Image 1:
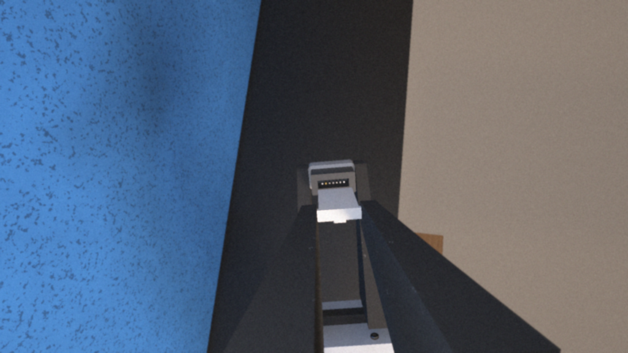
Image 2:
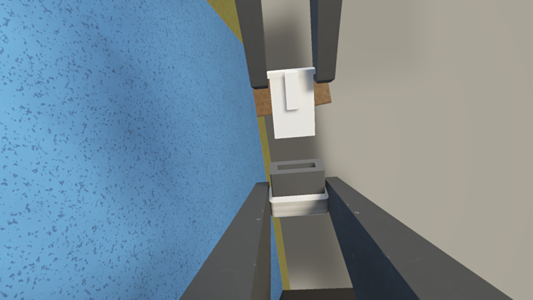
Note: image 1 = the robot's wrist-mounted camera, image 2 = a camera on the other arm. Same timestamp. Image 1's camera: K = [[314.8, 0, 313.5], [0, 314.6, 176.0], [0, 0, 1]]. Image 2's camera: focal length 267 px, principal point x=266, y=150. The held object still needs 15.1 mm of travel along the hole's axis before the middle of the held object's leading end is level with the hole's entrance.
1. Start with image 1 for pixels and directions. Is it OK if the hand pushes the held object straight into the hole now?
Yes. It's lined up and straight, so guide it straight in.
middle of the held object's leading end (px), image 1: x=335, y=192
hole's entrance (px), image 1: x=333, y=183
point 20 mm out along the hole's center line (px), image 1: x=335, y=196
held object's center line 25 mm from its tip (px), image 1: x=338, y=212
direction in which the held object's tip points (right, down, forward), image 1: [0.00, -0.28, 0.96]
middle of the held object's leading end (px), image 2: x=294, y=135
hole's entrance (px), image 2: x=296, y=166
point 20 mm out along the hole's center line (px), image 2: x=293, y=124
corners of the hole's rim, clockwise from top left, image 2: x=277, y=165, x=314, y=162, x=315, y=167, x=277, y=170
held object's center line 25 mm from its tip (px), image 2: x=291, y=77
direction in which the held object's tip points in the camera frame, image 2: [0.10, 0.91, 0.41]
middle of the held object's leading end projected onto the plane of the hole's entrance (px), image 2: x=296, y=166
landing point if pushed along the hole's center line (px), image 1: x=333, y=183

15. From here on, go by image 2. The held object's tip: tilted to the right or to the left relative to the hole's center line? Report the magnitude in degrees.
0.0°
